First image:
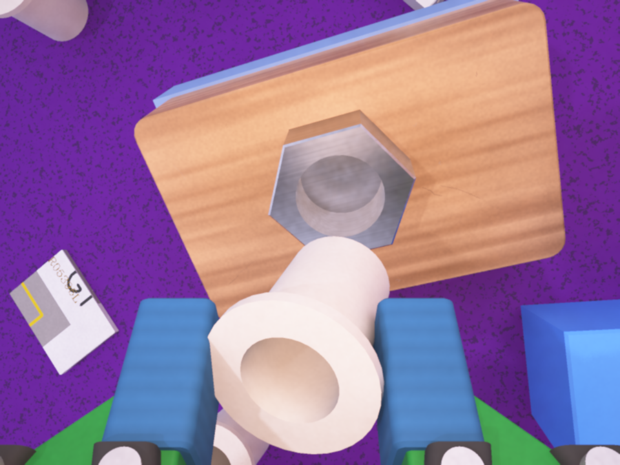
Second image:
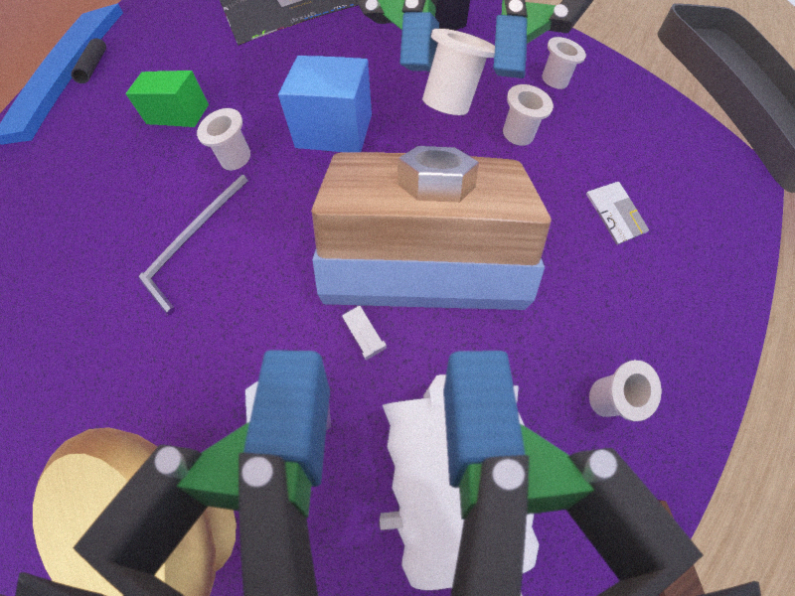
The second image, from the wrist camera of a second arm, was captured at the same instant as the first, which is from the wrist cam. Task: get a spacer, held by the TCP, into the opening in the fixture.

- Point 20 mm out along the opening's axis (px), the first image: (338,245)
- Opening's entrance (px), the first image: (340,197)
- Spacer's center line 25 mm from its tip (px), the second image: (464,44)

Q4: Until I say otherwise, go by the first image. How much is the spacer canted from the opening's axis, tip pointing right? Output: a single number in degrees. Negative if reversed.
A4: 13

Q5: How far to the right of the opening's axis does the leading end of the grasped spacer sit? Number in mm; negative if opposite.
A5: 0.4
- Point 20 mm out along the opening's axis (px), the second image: (442,109)

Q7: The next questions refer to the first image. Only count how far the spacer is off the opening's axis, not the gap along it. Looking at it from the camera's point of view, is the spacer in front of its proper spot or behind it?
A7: behind
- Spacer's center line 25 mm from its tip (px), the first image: (292,373)
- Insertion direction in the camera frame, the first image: [0.07, -0.46, 0.89]

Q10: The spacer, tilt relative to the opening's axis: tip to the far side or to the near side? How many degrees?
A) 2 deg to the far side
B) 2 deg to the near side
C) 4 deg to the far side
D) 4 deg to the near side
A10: C
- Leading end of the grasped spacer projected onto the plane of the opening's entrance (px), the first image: (340,230)
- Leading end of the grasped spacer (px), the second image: (445,104)
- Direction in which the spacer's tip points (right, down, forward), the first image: [0.29, -0.38, 0.88]
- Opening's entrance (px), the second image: (438,159)
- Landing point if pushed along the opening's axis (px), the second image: (442,152)

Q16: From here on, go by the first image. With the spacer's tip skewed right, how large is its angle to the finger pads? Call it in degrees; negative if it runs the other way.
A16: 17
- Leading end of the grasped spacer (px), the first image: (338,283)

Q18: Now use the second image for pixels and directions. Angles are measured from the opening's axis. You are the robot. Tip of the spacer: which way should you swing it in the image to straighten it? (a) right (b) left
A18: a
